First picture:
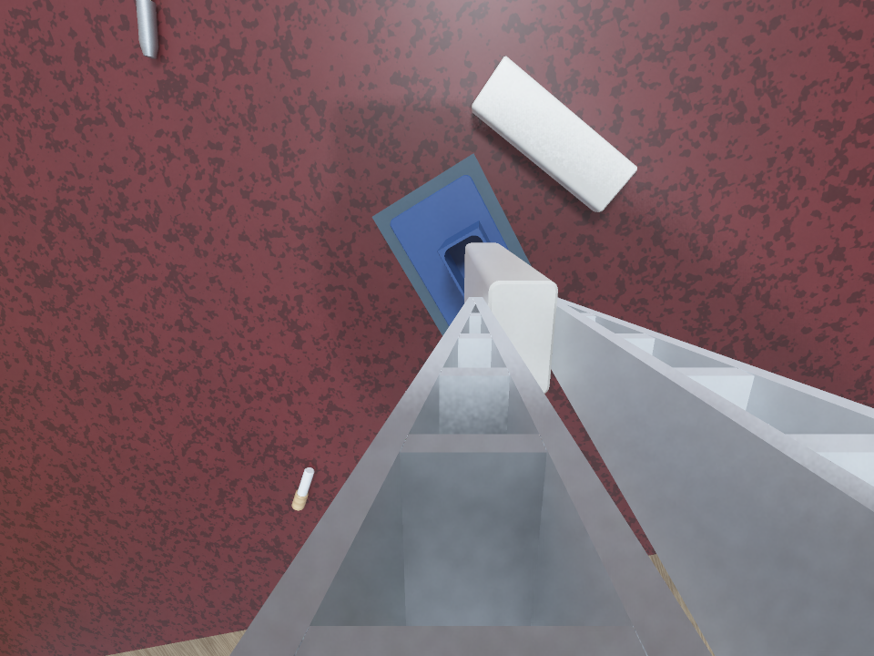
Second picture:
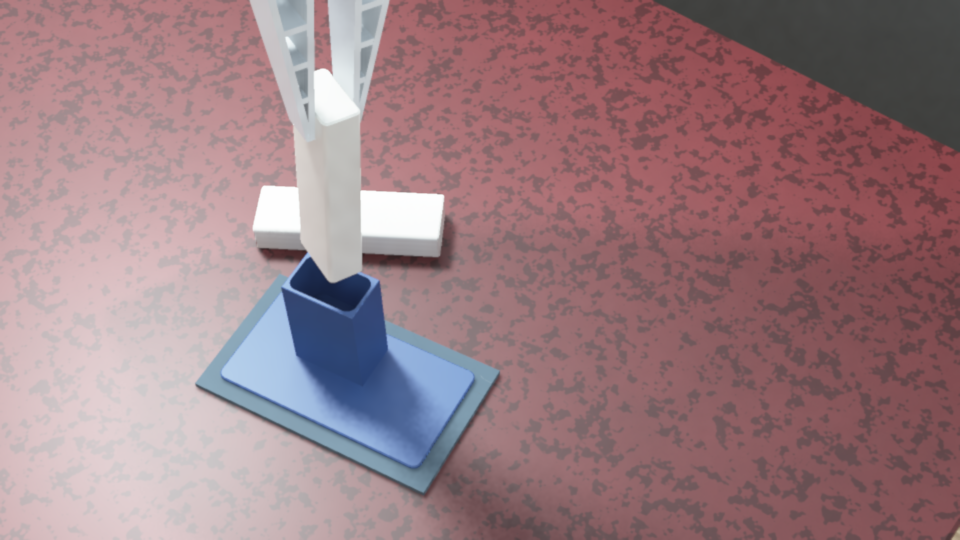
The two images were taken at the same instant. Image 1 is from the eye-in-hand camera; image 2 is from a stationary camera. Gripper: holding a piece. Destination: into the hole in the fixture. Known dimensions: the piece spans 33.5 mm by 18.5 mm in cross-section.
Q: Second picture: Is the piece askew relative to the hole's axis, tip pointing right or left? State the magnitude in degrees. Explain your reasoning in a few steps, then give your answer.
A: Tip at [331, 255]
50 mm back along its center line: [328, 184]
If it were straight, that would be at [320, 189]
The difference has a component of 8.8 px right
At about 2.17 px/mm, that's 8.8 / 2.17 = 4.1 mm
Its back end leans asin(4.1 / 50) = 5° that way, so its tip points left
Answer: Left, 5°
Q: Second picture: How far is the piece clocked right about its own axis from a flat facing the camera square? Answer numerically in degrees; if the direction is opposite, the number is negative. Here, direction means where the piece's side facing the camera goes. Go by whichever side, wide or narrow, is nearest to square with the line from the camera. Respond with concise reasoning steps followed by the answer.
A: Across its tip, its midline runs from [316, 261] to [346, 249]
Square to the camera, that would run from [314, 256] to [348, 254]
So it's rolled about 26° right
Answer: +26
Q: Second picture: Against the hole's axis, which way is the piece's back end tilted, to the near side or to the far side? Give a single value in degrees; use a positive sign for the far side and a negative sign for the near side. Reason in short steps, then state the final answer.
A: If it were straight, the piece would be seen about 38° from end-on
It's seen about 41° from end-on
Its back end leans 41 - 38 = 3° to the far side, so its tip points to the near side
Answer: +3
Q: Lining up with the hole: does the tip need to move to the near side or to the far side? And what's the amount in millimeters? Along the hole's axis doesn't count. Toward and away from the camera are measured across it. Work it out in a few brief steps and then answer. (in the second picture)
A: Tip at [331, 255], hole at [330, 283]
Gap along the axis ≈ 18.4 mm
Pushed straight in, it lands at [335, 278]
Its miss has a component of 4.5 px to the far side
Scale that way ≈ 1.59 px/mm
Offset = 4.5 / 1.59 = 2.8 mm
Answer: Near side, 2.8 mm
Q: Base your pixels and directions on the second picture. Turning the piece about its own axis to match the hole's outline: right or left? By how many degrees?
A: Right, 30°
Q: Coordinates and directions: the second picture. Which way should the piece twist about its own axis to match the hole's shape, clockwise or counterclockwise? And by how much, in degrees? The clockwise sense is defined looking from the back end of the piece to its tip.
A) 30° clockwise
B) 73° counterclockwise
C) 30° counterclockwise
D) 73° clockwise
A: C
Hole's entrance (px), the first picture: [475, 272]
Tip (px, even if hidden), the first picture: [482, 275]
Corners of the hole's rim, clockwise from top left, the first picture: [441, 252], [477, 231], [509, 291], [473, 310]
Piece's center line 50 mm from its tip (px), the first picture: [494, 297]
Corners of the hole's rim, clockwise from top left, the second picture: [310, 253], [375, 281], [350, 314], [285, 285]
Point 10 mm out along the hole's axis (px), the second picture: [328, 271]
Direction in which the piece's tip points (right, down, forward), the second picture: [-0.06, 0.65, 0.76]
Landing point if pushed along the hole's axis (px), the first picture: [482, 269]
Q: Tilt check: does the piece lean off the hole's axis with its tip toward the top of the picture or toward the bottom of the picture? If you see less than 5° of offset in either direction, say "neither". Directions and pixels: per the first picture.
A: neither
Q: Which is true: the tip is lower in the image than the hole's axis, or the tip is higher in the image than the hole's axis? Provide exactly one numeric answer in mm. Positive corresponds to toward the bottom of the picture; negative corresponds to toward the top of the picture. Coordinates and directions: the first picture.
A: -1.7
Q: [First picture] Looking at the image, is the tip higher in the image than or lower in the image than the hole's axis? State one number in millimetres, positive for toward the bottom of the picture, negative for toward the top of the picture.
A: -1.7
